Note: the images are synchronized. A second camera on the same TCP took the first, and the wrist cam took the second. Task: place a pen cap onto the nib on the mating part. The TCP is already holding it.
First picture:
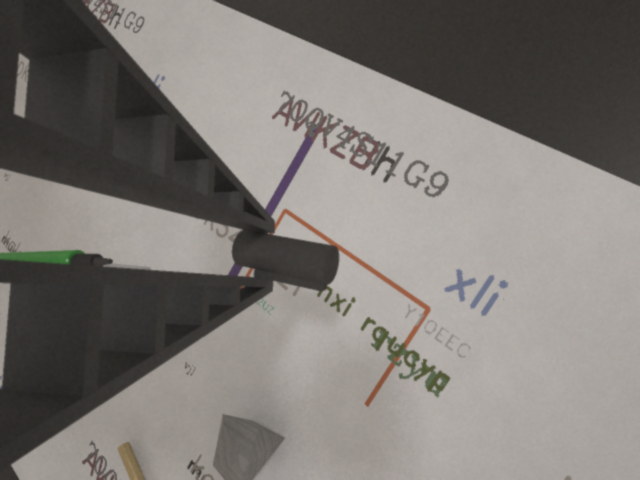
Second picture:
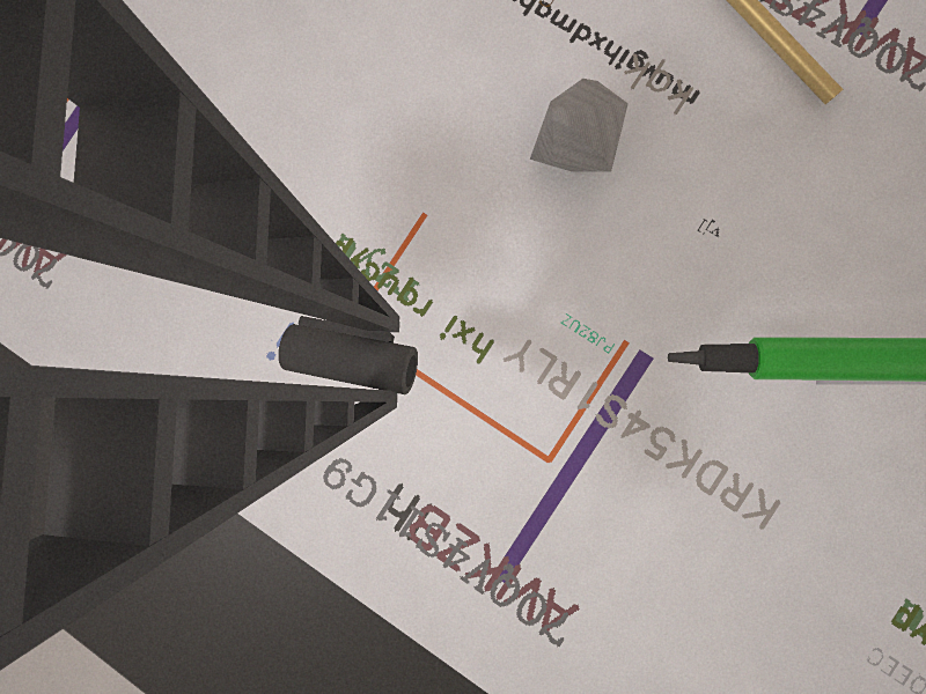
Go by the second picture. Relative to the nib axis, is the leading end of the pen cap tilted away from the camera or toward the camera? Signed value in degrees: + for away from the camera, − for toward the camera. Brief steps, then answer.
If it were straight, the pen cap would be seen about 99° from end-on
It's seen about 104° from end-on
Its back end leans 104 - 99 = 5° away from the camera, so its leading end points toward the camera
=> -5

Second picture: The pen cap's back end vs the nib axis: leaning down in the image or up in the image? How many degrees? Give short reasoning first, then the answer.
Leading end at (411, 371)
30 mm back along its center line: (299, 349)
If it were straight, that would be at (293, 369)
The difference has a component of 20.9 px up in the image
At about 3.93 px/mm, that's 20.9 / 3.93 = 5.3 mm
Its back end leans asin(5.3 / 30) = 10° that way, so its leading end points down in the image
=> Up, 10°

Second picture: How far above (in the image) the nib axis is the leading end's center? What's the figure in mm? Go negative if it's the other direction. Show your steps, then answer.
Leading end at (411, 371), nib at (668, 357)
Gap along the axis ≈ 62.2 mm
Pushed straight on, it lands at (667, 373)
Its miss has a component of 16.3 px down in the image
Scale that way ≈ 4.18 px/mm
Offset = 16.3 / 4.18 = 3.9 mm
=> -3.9

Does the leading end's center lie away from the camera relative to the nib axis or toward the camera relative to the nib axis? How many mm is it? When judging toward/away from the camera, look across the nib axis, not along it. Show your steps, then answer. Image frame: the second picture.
The second picture: leading end at (411, 371), nib at (668, 357)
The first picture: leading end at (242, 247), nib at (110, 261)
Let g be the gap along the axis, d the offset away from the second picture's camera, and s the offset downward in the second picture
s ≈ 3.9 mm
In the second picture it looks 60.5 mm out along the axis: 0.97 g + 0.25 d = 60.5
In the first picture it looks 39.7 mm out along the axis: 0.62 g + 0.78 d + 0.11 s = 39.7
Solving: g = 62.1 mm, d = 1.0 mm
=> Away, 1.0 mm
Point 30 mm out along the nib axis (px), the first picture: (167, 260)
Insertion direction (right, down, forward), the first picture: [-0.89, 0.03, 0.46]
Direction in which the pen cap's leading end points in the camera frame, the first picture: [-0.91, -0.16, 0.39]
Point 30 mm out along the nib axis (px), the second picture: (541, 356)
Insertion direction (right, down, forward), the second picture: [1.00, 0.01, -0.08]
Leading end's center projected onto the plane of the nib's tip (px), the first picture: (114, 251)
